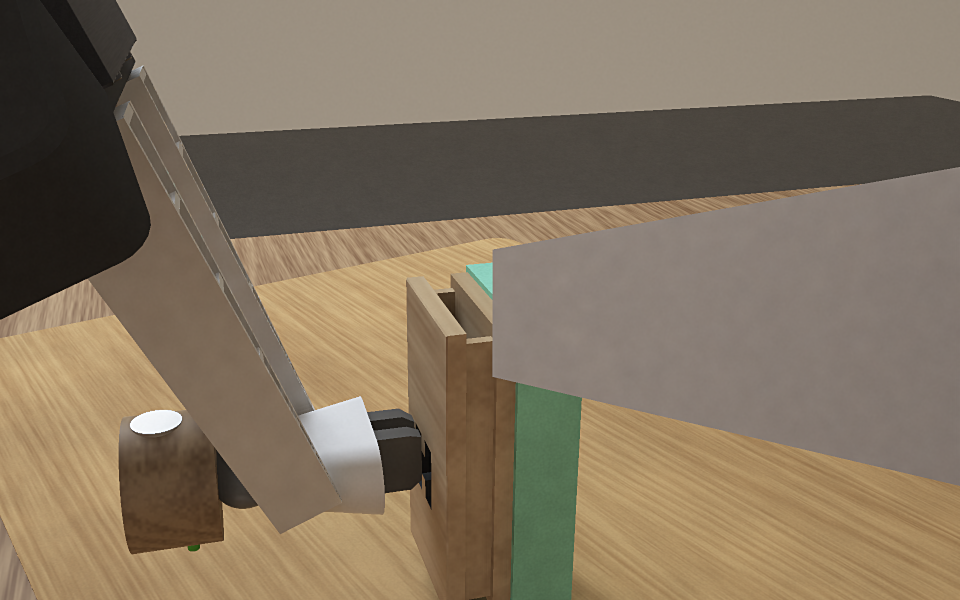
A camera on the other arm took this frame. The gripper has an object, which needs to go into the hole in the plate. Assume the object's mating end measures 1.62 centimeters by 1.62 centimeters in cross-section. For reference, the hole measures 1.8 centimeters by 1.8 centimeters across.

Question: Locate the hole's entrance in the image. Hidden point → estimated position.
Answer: (423, 465)
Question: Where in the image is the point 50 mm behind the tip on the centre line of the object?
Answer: (228, 471)
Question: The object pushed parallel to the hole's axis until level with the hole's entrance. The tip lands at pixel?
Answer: (423, 445)
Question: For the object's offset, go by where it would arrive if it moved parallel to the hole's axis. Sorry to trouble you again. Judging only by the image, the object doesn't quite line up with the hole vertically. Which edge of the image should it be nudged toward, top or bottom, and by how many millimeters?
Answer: Bottom, 5.3 mm
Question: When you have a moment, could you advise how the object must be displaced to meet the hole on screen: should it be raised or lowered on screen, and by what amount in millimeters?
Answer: Lowered, 5.3 mm
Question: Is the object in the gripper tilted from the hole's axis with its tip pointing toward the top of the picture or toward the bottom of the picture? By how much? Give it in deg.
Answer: down, 1 degree
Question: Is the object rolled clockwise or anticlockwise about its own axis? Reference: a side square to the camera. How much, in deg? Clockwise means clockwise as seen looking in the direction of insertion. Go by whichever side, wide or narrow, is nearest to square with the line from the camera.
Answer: clockwise, 30 degrees
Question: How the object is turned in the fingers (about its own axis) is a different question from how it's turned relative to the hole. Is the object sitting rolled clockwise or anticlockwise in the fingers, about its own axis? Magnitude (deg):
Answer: 0 degrees
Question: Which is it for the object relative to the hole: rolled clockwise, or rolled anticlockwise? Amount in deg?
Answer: 0 degrees
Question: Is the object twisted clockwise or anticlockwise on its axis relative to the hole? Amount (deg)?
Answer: 0 degrees
